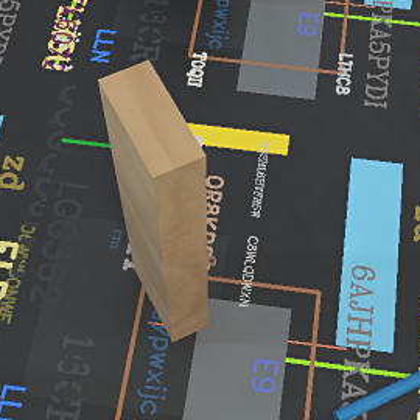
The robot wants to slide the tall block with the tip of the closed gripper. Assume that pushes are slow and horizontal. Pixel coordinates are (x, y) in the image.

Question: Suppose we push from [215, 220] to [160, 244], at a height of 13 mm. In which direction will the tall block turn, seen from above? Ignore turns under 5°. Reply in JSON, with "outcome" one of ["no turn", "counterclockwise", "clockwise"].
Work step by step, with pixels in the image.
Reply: In the image, it goes mostly left.
The center of mass is at [162, 223]. Projected to the push's height, it's at [168, 280].
The push's line passes above the center of mass.
Pushing left, above the center of mass, turns it counterclockwise.
Answer: {"outcome": "counterclockwise"}
